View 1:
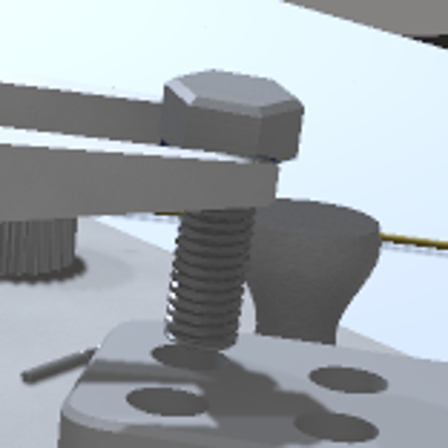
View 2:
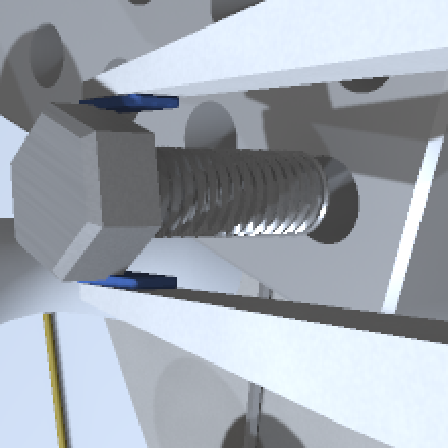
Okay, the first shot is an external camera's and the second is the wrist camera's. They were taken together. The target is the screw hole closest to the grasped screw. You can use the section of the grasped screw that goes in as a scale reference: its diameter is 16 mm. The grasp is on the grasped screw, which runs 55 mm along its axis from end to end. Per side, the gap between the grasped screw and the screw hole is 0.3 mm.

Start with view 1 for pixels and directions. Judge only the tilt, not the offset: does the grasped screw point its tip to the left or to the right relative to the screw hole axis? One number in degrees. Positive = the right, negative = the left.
-2

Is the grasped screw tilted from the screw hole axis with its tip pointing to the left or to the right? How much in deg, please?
left, 2 degrees

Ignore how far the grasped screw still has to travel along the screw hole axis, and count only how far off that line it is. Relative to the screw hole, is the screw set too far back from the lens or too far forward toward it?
Too far forward toward the lens, 1.2 mm.

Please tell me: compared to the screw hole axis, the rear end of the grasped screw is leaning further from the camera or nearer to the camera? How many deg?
nearer, 5 degrees

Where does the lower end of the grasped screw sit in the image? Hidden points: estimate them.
(200,337)

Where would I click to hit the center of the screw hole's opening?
(190,357)

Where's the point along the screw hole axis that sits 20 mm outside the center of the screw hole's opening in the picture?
(199,265)

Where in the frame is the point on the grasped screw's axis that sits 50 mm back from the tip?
(232,109)

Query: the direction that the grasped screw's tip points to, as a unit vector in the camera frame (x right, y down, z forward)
[-0.12, 0.95, 0.28]

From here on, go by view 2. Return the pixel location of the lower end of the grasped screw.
(300,193)

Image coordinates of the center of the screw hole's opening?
(324,200)

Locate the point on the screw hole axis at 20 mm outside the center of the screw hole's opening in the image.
(244,209)

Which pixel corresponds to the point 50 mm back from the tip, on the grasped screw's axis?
(71,191)

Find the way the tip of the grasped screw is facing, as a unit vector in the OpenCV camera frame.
[0.85, 0.01, 0.52]

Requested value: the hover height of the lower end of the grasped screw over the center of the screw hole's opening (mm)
4.9 mm

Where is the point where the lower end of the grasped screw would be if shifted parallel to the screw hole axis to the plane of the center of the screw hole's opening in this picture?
(318,191)

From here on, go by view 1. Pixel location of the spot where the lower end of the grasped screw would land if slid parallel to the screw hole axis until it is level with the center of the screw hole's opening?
(197,359)

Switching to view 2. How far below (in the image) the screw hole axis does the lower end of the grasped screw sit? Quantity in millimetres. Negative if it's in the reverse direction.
-1.7

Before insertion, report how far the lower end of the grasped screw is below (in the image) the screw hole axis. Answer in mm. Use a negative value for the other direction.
-1.7
